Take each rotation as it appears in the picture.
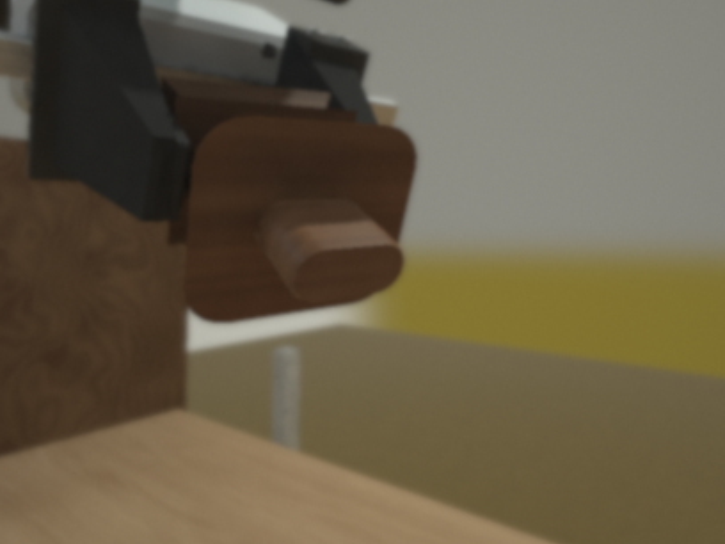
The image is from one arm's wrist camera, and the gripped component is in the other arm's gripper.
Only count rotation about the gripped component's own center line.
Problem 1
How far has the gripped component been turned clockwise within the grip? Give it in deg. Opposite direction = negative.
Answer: -4
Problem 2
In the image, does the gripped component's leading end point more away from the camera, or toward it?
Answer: Toward
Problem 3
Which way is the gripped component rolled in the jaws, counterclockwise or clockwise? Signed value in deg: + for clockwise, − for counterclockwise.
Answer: -4
